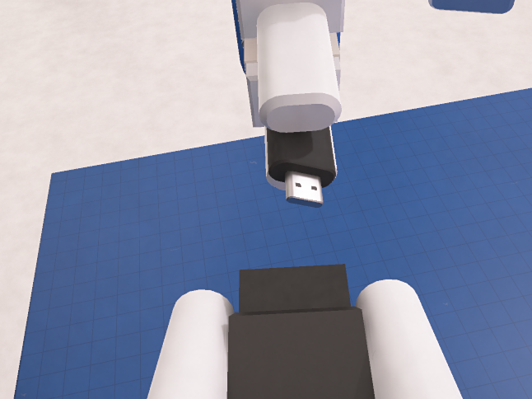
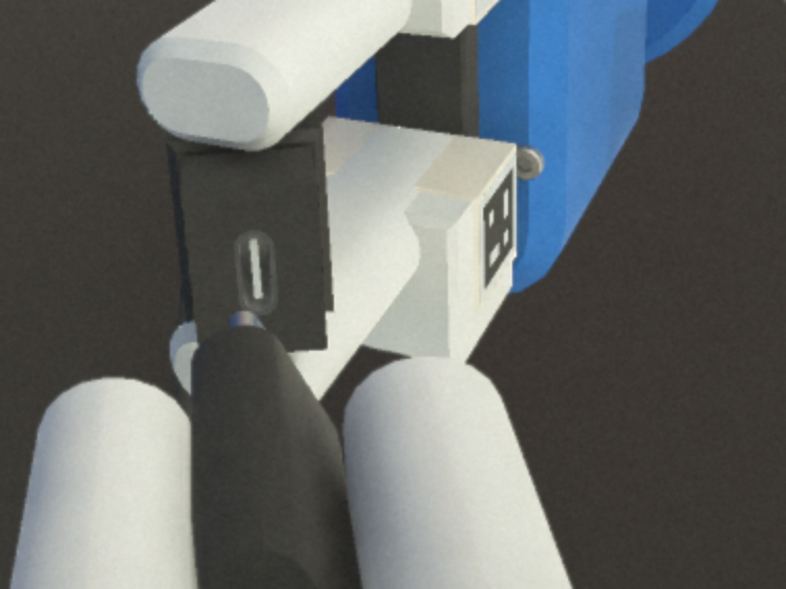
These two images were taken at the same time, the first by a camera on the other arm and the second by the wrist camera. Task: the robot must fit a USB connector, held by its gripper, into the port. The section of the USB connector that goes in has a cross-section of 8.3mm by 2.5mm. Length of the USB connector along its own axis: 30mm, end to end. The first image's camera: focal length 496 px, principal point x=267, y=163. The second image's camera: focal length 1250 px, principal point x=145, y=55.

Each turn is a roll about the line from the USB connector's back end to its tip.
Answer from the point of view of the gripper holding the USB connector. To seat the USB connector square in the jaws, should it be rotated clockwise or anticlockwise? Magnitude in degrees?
24.4 deg clockwise
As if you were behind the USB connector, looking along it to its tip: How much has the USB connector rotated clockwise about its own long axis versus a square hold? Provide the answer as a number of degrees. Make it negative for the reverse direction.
-24.4
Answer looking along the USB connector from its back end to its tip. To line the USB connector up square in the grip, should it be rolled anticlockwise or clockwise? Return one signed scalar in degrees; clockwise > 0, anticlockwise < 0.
24.4
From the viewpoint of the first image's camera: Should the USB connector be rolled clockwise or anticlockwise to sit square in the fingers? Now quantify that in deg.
24.4 deg anticlockwise
